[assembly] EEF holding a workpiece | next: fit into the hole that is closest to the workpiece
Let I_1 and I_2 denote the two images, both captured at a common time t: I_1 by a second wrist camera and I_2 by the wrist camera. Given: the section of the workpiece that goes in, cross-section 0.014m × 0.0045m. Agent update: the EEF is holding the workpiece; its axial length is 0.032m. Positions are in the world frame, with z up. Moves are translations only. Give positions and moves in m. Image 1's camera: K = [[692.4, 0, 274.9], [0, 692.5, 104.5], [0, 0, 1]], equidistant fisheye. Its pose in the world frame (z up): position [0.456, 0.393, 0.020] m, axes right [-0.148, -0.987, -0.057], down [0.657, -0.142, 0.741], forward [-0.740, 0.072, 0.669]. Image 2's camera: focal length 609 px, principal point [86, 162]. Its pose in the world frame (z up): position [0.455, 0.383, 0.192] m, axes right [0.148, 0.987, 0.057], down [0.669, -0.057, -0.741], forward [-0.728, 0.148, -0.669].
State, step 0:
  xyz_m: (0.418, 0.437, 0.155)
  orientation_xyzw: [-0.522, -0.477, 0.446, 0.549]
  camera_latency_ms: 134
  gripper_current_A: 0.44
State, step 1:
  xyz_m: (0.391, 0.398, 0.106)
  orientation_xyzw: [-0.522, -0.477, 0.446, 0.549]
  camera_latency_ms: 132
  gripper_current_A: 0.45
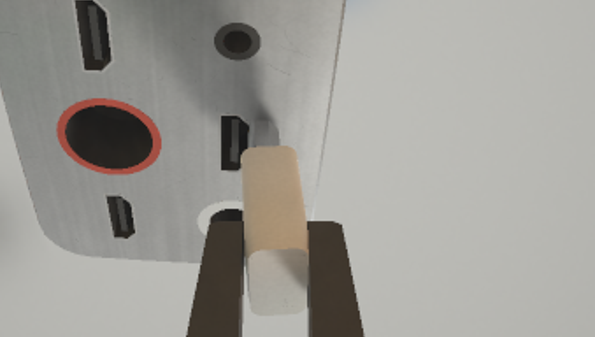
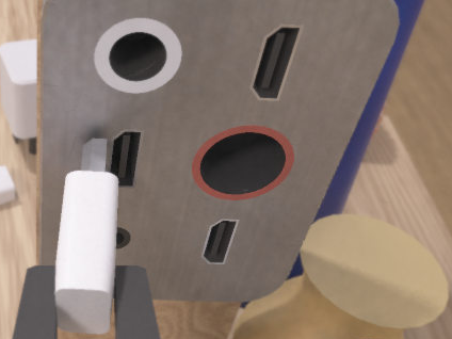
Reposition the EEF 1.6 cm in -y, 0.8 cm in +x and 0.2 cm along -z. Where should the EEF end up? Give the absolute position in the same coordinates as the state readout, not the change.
(0.399, 0.382, 0.104)
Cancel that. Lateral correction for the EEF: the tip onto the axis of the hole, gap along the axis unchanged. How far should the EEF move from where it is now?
(0.001, 0.006, 0.000)
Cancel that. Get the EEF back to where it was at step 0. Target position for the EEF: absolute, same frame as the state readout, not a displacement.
(0.418, 0.437, 0.155)
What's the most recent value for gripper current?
0.45 A
